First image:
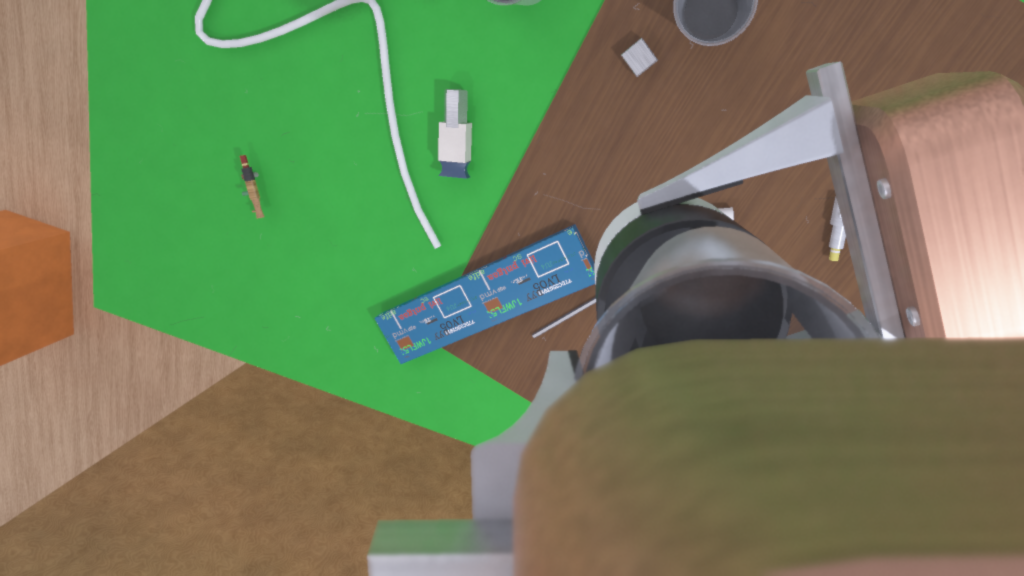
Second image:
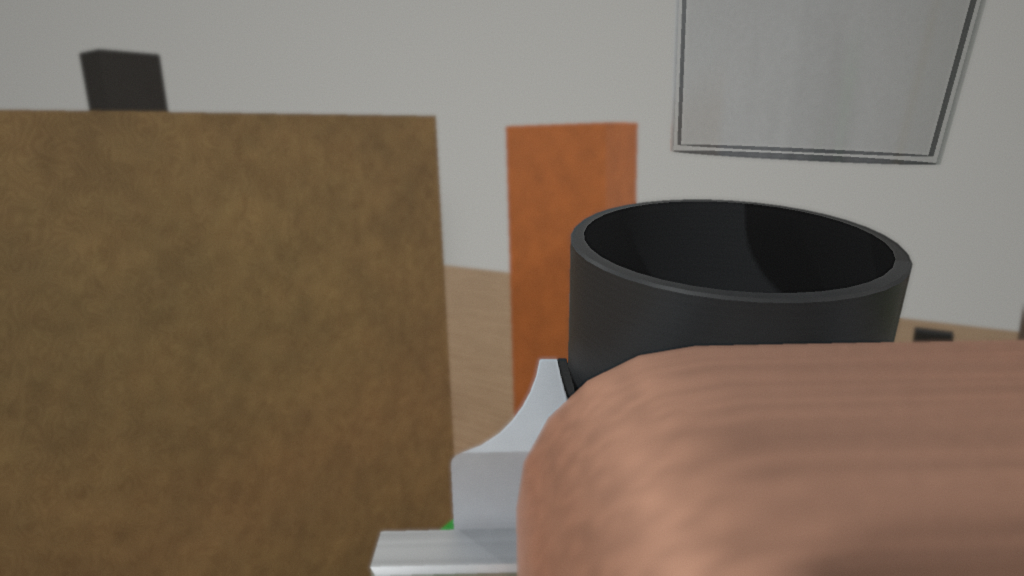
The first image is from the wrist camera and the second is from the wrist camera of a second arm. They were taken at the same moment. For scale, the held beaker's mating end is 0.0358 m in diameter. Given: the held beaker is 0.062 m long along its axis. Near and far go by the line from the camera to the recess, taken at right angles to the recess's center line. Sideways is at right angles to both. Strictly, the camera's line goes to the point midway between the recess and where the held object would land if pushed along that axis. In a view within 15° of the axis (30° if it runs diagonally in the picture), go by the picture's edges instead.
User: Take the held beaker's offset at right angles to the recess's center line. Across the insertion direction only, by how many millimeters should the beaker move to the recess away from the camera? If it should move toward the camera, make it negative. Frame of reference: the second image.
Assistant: +1.4 mm
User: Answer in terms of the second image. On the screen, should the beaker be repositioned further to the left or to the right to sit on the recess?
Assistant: It should be repositioned further to the left.
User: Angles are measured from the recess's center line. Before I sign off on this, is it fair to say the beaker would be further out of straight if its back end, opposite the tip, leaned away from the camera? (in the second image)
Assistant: Yes
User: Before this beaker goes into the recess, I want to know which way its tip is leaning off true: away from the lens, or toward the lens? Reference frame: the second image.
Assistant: Toward the lens
